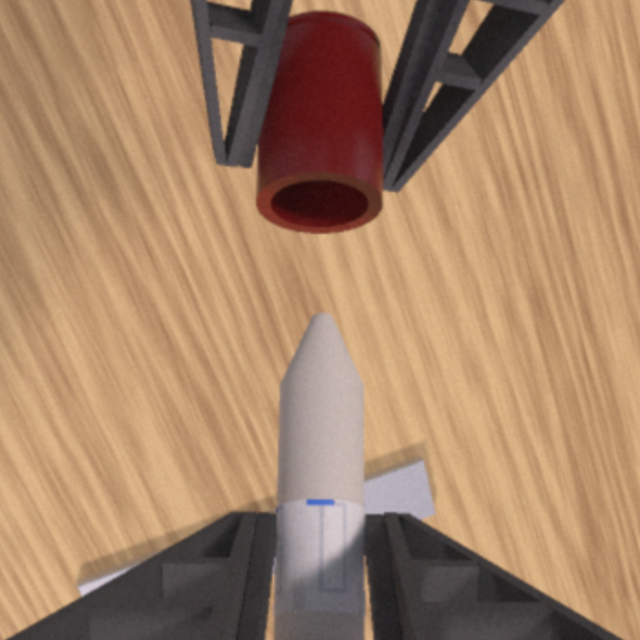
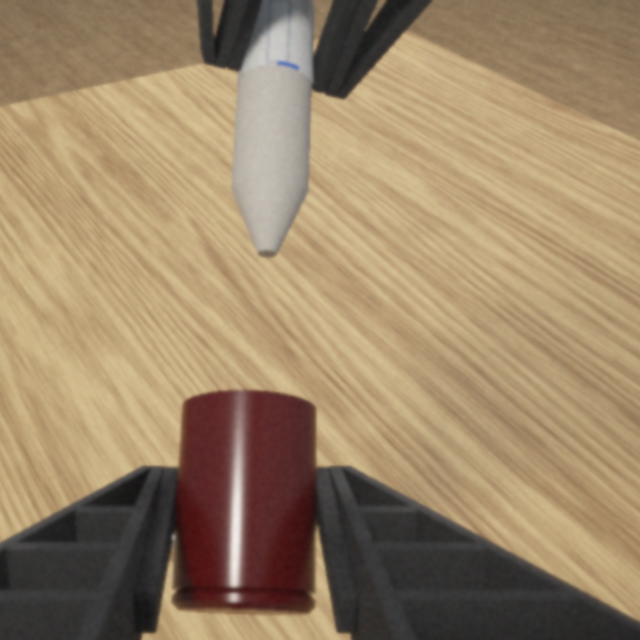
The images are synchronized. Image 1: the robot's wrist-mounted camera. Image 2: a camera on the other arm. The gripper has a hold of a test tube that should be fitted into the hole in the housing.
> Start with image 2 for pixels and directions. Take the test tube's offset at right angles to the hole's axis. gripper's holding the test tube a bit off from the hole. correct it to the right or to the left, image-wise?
to the left
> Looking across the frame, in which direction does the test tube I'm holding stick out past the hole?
To the right.
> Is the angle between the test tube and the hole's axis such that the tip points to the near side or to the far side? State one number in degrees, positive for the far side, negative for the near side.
2.4
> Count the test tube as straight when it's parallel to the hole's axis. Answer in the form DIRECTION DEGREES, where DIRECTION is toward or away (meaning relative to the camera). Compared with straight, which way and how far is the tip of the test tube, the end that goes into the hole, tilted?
away 2.4
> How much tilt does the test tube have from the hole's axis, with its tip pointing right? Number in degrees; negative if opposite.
-1.0
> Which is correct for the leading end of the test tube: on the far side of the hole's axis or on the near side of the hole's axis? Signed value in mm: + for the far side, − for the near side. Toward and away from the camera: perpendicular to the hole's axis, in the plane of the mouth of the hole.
-6.6
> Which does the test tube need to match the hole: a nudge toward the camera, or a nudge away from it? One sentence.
It needs a nudge away from the camera.
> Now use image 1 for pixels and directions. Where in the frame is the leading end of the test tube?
(322, 317)
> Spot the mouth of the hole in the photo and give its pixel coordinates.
(319, 205)
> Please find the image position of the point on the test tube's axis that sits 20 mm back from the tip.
(320, 464)
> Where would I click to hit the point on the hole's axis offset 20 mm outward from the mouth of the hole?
(318, 334)
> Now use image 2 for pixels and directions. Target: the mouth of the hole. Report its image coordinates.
(249, 409)
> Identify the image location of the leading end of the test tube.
(267, 254)
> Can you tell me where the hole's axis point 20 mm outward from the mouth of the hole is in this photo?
(253, 275)
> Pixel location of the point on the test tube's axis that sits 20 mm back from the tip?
(272, 123)
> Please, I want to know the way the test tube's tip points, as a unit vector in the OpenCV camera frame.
[-0.05, 0.96, -0.26]
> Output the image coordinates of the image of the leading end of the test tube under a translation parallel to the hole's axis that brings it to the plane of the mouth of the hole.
(263, 395)
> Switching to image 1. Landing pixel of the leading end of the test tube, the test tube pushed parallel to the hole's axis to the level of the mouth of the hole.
(323, 180)
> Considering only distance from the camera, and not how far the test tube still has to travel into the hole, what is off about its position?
It is too close to the camera
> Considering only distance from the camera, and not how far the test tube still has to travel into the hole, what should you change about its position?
Move it farther from the camera
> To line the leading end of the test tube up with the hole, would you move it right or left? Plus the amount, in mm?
left, 0.5 mm
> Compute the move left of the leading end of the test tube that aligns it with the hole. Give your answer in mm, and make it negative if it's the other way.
0.5
